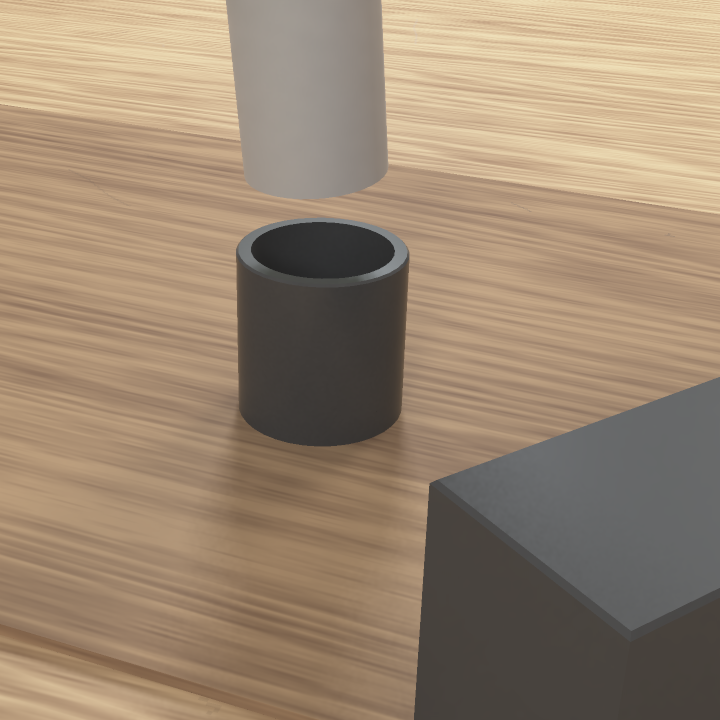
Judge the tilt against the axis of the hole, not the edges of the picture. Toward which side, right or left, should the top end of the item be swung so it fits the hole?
right
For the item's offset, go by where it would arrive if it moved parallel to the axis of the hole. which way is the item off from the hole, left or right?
left
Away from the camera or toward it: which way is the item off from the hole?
away
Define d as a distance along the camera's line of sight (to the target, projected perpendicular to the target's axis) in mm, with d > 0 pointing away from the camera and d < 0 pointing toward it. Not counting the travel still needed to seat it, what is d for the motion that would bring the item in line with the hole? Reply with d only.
-1.9
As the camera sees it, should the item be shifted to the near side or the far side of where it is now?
the near side
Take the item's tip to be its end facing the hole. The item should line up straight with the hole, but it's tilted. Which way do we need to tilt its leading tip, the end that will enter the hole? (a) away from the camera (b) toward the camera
b
